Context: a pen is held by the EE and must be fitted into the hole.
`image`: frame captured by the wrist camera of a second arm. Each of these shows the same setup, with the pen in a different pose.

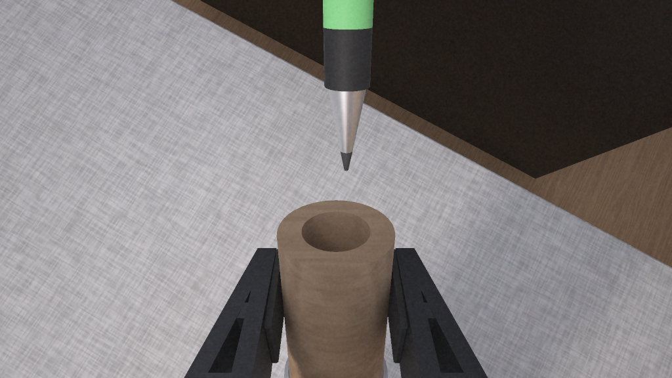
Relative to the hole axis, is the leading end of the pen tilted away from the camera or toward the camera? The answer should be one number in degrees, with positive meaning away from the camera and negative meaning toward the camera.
0
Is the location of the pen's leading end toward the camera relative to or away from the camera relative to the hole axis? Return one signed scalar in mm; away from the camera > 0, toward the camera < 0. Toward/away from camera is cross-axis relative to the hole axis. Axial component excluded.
-1.8
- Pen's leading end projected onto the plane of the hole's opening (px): (345, 235)

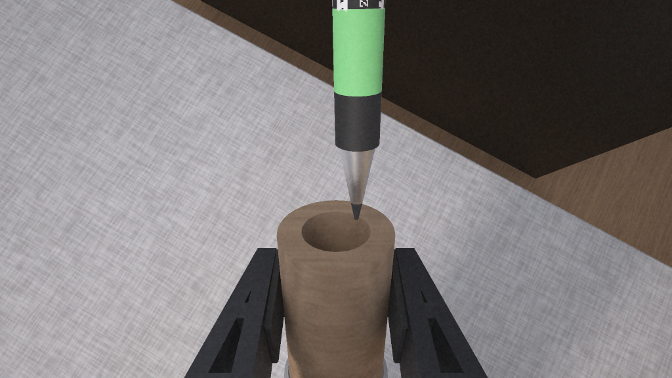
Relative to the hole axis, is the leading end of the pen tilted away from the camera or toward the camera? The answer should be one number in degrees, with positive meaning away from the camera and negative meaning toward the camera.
0
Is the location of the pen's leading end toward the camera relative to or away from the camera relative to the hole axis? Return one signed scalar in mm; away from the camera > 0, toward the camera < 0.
-4.5
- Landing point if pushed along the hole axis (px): (355, 243)

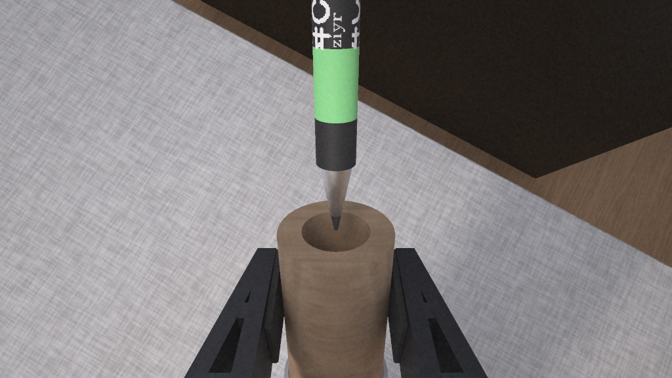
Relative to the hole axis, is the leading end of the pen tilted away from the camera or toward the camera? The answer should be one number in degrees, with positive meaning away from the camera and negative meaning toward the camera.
0
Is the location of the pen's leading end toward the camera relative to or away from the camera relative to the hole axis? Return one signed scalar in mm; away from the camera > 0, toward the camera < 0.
0.0
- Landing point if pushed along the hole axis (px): (336, 230)

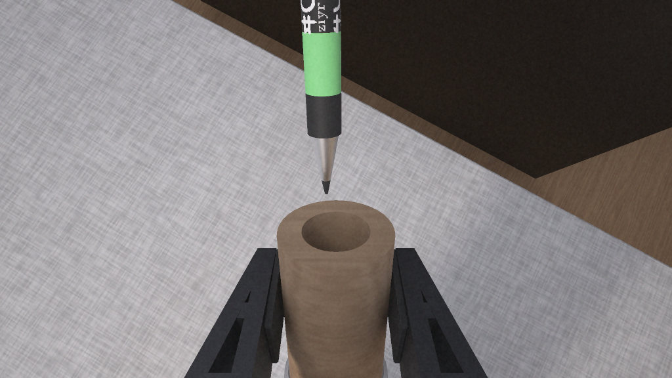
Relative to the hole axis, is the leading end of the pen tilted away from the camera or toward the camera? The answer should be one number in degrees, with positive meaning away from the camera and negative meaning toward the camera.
-1
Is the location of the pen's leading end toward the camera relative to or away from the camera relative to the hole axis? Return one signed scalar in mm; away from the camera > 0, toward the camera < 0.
14.0
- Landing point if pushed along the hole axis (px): (326, 196)

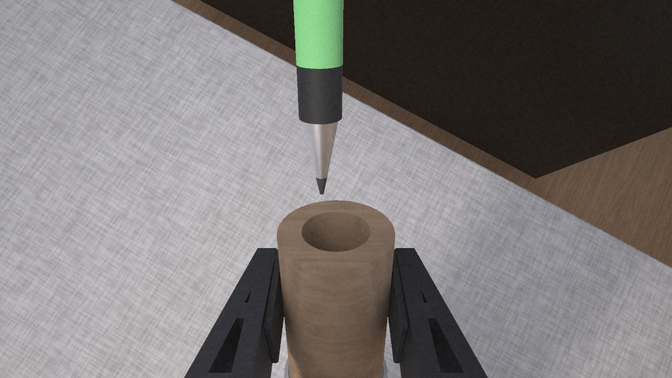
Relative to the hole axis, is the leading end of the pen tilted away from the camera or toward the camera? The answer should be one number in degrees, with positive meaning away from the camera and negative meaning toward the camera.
0
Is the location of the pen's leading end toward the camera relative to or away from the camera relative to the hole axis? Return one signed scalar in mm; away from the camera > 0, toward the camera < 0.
-0.7
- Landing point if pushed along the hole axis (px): (322, 232)

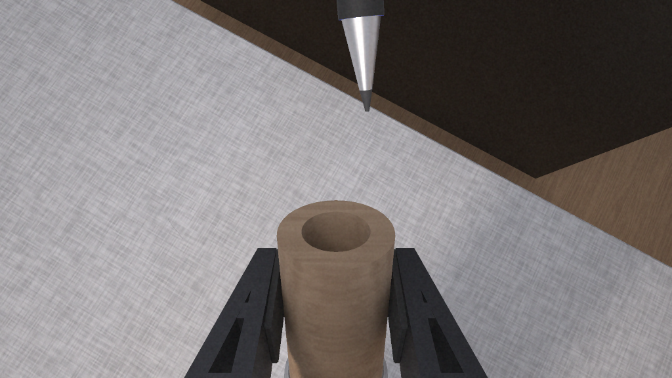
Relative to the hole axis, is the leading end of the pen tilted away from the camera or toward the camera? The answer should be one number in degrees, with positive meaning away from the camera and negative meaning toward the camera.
-6
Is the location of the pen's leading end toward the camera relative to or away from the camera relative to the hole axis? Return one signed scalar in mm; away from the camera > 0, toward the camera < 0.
1.8
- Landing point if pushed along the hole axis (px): (362, 225)

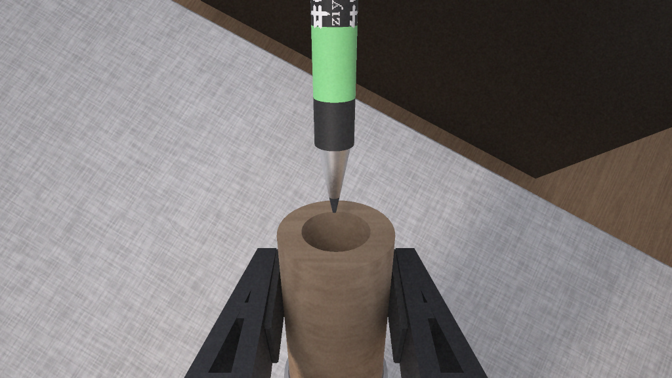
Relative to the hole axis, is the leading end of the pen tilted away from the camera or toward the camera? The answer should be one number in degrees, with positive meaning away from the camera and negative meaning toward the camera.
0
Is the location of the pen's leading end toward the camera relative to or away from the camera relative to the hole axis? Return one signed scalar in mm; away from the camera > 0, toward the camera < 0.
2.3
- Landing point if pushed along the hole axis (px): (334, 223)

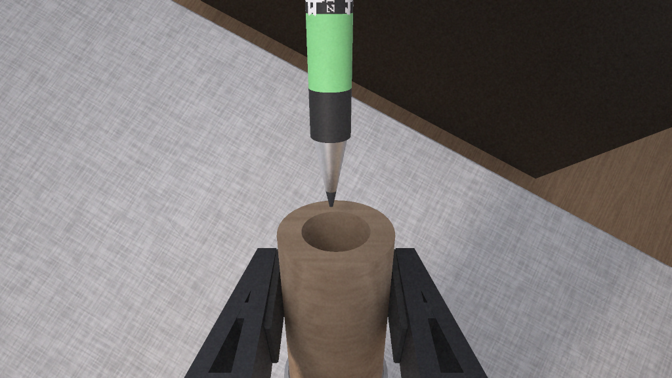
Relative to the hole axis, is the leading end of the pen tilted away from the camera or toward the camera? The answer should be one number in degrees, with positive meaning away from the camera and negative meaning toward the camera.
0
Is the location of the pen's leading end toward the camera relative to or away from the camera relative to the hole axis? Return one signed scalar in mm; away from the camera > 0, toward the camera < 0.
1.6
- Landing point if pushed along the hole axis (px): (331, 225)
